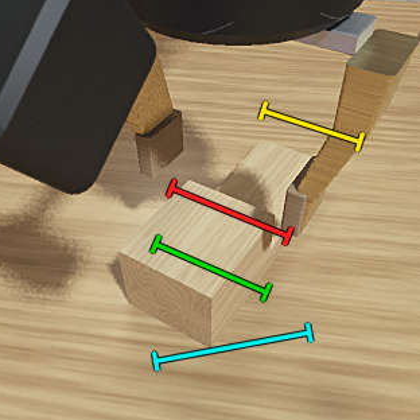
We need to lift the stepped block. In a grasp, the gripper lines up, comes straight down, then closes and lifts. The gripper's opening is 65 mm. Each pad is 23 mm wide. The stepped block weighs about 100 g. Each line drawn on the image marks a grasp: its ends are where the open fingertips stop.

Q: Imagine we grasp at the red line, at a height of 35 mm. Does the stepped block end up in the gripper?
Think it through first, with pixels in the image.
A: Open fingertips: (171, 188) and (288, 236)
Way in: clear.
The fingers overlap it by 4 mm from their tips.
Width at the pads: 47 mm
Once gripped, the pads press on it head-on.
Weight: about 100 g
Center of mass: (225, 235), 4 mm horizontally from the middle of where it's gripped
The pads can hold that.
Answer: Yes.
